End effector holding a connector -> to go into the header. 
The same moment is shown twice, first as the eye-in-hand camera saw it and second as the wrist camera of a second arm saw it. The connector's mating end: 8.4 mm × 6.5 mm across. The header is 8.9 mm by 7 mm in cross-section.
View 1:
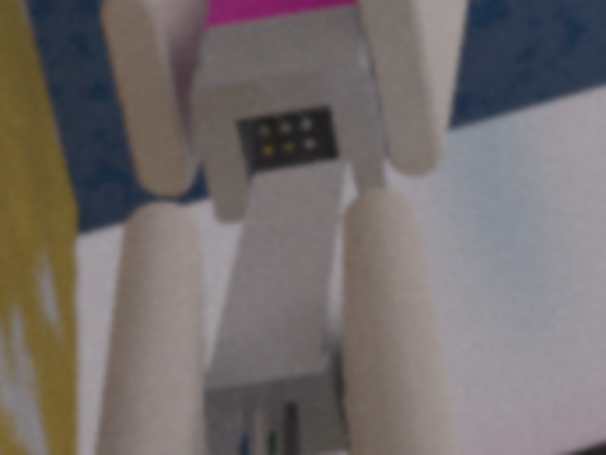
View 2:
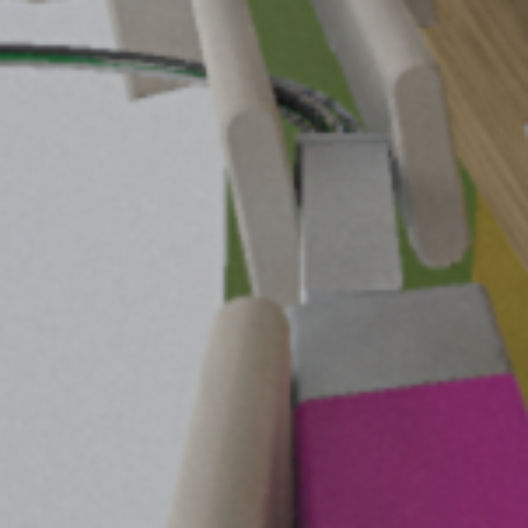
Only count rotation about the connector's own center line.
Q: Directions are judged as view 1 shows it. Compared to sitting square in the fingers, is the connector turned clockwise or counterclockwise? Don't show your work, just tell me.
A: counterclockwise
